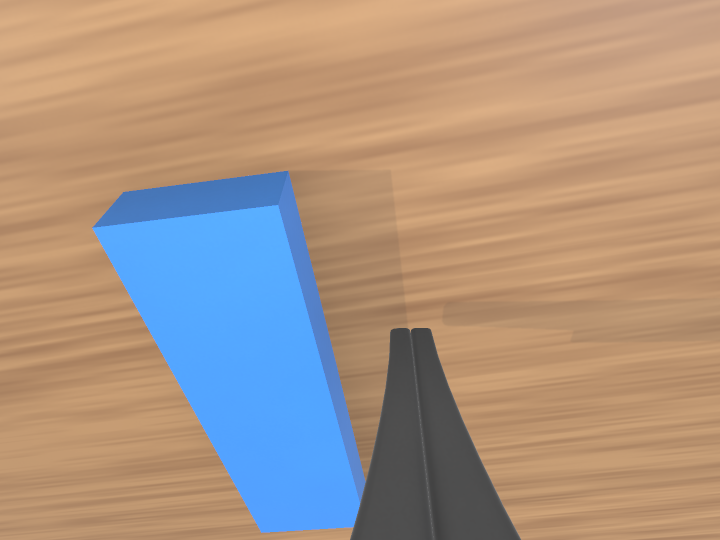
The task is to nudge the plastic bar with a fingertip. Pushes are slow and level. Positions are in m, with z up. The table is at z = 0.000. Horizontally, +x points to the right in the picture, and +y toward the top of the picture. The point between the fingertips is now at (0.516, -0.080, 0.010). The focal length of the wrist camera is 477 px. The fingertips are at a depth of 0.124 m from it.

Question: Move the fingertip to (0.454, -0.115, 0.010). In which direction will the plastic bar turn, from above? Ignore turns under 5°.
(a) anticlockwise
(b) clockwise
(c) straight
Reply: a
